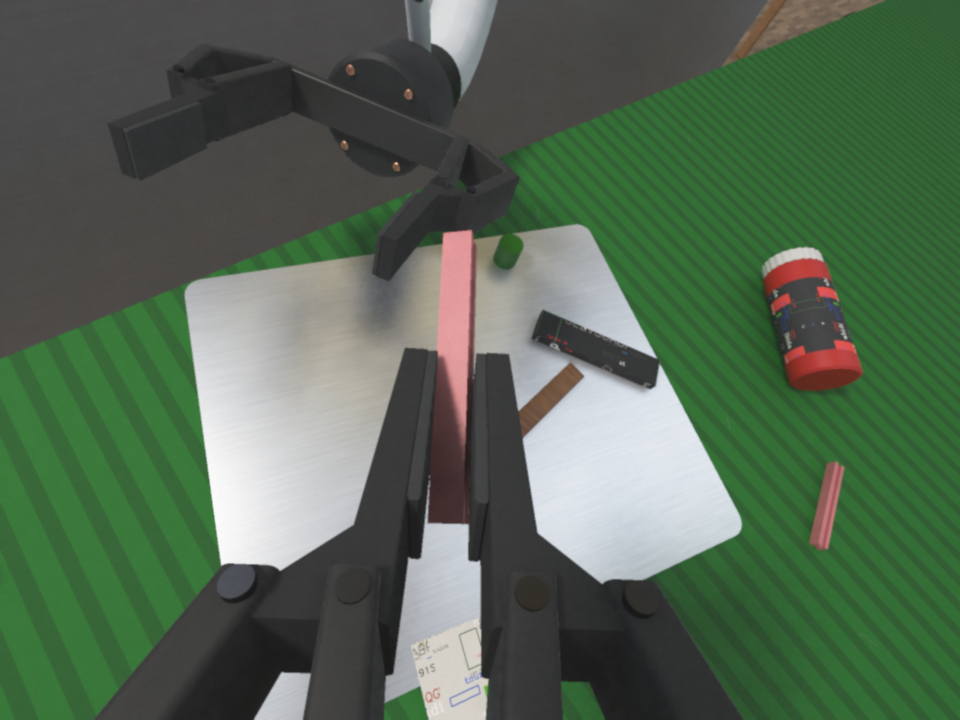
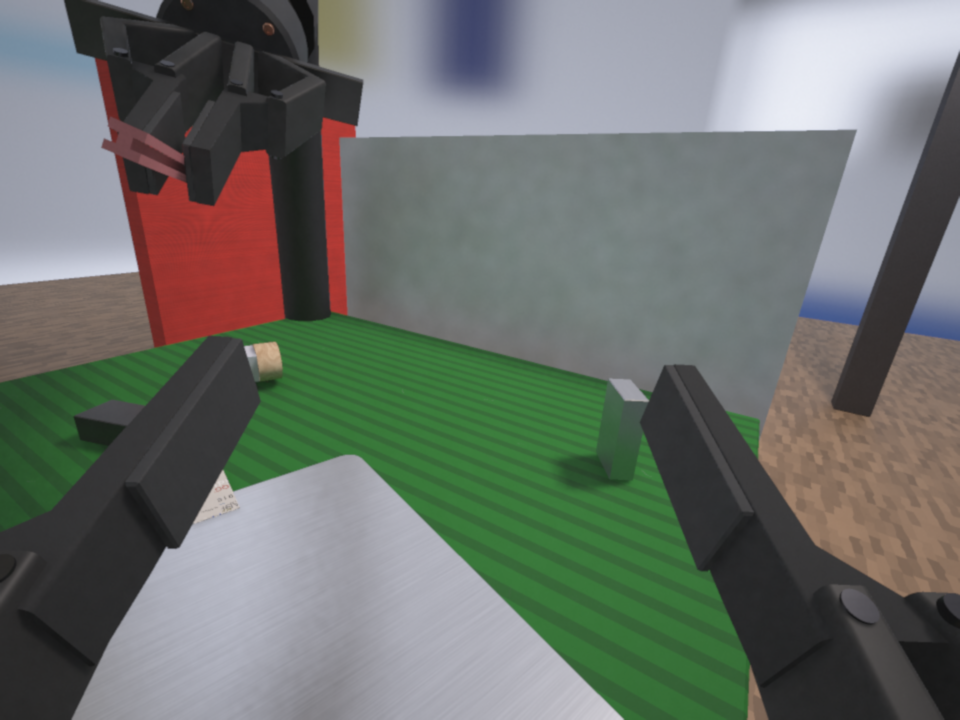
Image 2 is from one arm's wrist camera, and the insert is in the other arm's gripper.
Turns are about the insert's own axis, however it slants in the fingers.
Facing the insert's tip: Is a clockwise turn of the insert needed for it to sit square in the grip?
No
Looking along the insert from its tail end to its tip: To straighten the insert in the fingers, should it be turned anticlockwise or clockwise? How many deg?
Clockwise, 14 deg
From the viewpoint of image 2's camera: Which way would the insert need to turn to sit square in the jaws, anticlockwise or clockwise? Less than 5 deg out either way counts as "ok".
Anticlockwise
